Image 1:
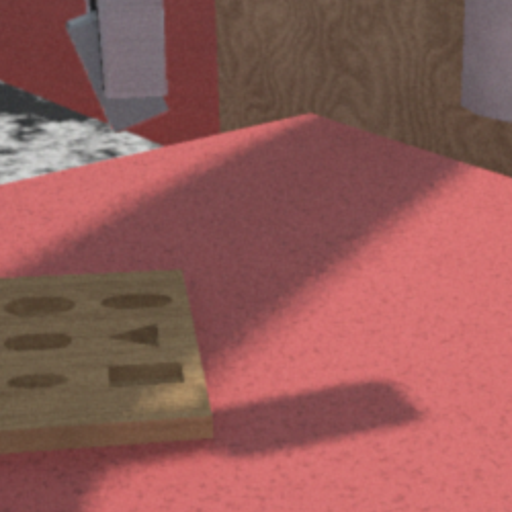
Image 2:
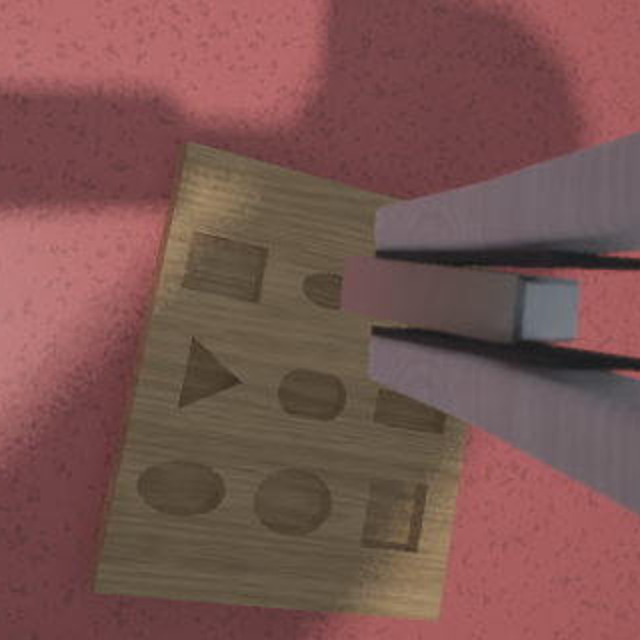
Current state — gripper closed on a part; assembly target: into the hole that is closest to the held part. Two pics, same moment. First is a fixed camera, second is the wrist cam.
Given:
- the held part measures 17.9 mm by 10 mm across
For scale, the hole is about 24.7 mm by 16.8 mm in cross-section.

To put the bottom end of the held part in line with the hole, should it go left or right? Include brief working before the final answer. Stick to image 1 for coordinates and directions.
Tip at (140, 120), hole at (145, 374)
Gap along the axis ≈ 86.3 mm
Pushed straight in, it lands at (156, 371)
Its miss has a component of 10.7 px right
Scale that way ≈ 3.0 px/mm
Offset = 10.7 / 3.0 = 3.6 mm
So: left
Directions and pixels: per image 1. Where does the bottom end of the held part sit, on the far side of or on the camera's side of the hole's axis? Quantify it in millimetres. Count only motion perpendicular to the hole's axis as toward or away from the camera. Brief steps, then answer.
Image 1: tip at (140, 120), hole at (145, 374)
Image 2: tip at (371, 283), hole at (226, 267)
Let g be the gap along the axis, d the offset away from image 1's camera, and s the offset to the right in image 1
s ≈ 3.6 mm
In image 1 it looks 78.6 mm out along the axis: 0.9 g + 0.43 d = 78.6
In image 2 it looks 1.5 mm across the axis (down is positive): 0.98 d - 0.18 s = 1.5
Solving: g = 86.3 mm, d = 2.2 mm
So: far side, 2.2 mm
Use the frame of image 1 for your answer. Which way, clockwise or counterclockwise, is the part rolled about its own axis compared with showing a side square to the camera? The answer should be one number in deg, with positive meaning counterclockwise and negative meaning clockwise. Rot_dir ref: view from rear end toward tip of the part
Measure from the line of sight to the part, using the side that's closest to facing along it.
4
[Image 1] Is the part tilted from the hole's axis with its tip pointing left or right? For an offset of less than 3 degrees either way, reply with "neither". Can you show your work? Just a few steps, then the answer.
Tip at (140, 120)
30 mm back along its center line: (99, 27)
If it were straight, that would be at (133, 21)
The difference has a component of 34.3 px left
At about 3.42 px/mm, that's 34.3 / 3.42 = 10.0 mm
Its rear end leans asin(10.0 / 30) = 19° that way, so its tip points right
So: right
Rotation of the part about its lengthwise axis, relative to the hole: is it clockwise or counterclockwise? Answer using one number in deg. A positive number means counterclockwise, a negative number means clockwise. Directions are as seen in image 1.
8
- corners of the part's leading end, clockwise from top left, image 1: (114, 127), (161, 108), (166, 113), (118, 133)
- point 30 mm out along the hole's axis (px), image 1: (140, 292)
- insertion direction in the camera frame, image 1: [-0.04, 0.87, 0.50]
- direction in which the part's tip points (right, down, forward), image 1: [0.29, 0.80, 0.53]
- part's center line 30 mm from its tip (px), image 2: (524, 307)
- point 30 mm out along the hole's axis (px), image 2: (267, 270)
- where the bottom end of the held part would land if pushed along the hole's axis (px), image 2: (213, 272)
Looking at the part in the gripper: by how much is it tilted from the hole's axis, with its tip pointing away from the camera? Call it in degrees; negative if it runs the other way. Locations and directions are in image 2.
-19
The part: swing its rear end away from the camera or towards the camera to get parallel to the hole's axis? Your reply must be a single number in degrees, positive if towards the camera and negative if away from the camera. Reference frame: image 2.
19
